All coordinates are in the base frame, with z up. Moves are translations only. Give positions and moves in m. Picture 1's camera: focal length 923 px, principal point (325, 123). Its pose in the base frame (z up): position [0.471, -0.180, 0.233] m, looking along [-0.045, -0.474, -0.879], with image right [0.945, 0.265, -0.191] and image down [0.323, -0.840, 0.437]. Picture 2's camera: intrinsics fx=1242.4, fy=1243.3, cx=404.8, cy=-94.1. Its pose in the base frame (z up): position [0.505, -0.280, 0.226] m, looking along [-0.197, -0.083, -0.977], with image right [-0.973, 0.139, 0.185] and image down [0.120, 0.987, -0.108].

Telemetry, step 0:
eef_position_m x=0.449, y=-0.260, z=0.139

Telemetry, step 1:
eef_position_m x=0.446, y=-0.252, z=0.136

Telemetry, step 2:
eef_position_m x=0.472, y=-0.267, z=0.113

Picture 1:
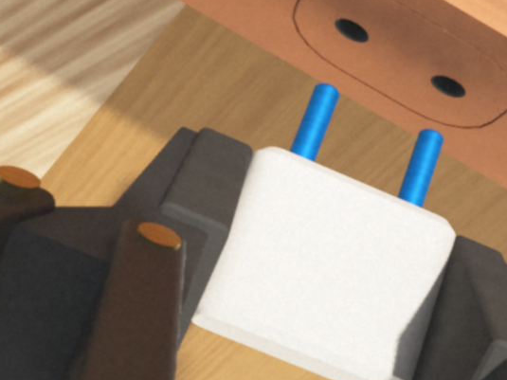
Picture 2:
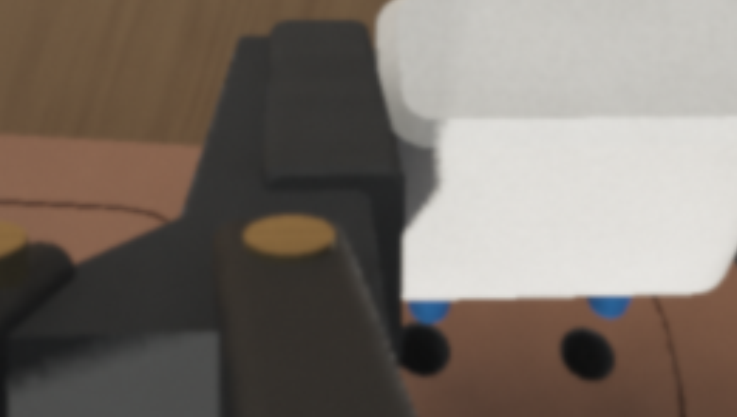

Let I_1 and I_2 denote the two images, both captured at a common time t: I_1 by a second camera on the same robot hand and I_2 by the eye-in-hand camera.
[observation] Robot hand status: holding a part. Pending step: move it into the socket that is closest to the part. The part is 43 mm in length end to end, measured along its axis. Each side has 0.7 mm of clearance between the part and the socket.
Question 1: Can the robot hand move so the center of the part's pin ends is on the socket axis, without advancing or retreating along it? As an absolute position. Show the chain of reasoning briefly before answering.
Now at x=0.472, y=-0.267, z=0.113
Move by x=-0.001, y=0.000, z=0.000
x: 0.472 - 0.001 = 0.471
y: -0.267 + 0.000 = -0.267
z: 0.113 + 0.000 = 0.113
=> x=0.471, y=-0.267, z=0.113

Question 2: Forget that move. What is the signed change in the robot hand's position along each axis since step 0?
x=0.023, y=-0.007, z=-0.026

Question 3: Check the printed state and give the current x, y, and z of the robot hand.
x=0.472, y=-0.267, z=0.113
